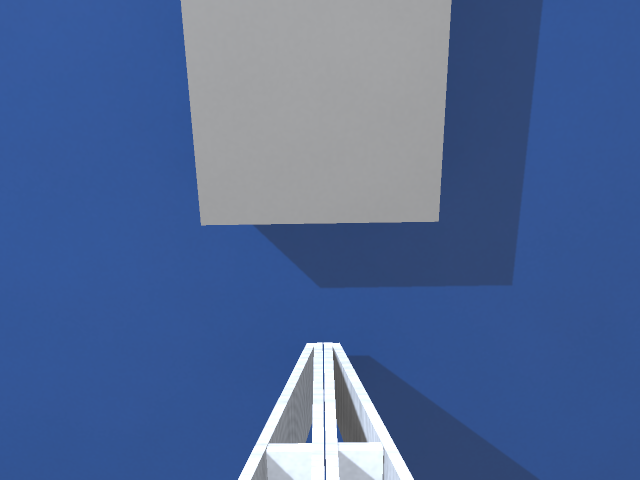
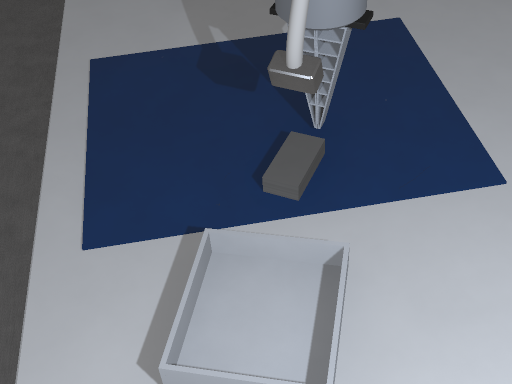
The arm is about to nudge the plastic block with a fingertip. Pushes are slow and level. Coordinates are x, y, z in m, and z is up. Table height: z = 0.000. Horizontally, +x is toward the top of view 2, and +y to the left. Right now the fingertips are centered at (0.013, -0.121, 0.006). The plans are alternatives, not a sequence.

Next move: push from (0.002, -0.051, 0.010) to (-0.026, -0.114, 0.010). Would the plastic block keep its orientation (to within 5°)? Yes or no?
No

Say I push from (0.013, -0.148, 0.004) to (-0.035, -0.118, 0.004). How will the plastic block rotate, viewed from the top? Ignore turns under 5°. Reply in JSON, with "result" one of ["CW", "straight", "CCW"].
{"result": "CW"}

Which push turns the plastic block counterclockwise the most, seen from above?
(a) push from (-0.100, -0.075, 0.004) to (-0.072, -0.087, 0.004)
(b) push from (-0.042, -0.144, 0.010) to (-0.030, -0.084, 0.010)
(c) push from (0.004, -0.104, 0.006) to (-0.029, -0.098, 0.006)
(b)

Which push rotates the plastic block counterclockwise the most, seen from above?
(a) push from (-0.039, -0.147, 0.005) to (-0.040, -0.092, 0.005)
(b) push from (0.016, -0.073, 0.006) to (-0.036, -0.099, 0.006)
(a)

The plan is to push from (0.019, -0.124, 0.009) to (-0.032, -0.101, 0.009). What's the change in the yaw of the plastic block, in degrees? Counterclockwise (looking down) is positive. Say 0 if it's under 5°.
0

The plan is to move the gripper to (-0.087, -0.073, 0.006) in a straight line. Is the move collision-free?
No

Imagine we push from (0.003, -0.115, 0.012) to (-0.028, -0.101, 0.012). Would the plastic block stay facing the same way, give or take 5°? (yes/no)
yes

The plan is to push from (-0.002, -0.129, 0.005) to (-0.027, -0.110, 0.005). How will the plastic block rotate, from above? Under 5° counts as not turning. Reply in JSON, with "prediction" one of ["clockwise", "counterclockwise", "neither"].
{"prediction": "neither"}

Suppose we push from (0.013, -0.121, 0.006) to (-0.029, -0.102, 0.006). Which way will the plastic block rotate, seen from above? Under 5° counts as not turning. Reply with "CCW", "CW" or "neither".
neither
